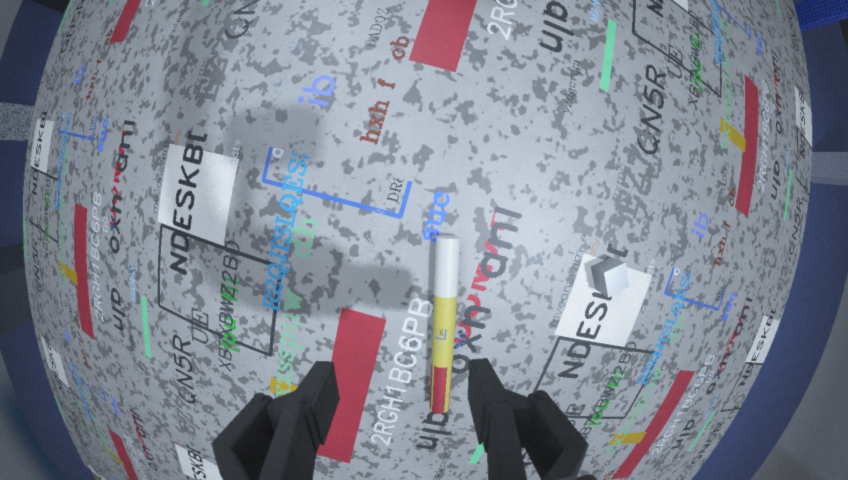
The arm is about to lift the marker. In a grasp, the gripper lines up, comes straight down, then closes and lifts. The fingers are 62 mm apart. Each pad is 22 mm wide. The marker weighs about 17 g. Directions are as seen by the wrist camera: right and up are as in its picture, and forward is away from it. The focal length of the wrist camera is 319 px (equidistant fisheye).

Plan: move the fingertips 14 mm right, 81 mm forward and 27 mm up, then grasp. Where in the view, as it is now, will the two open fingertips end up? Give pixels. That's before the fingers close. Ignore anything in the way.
(384, 297) and (472, 294)

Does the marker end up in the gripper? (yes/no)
yes
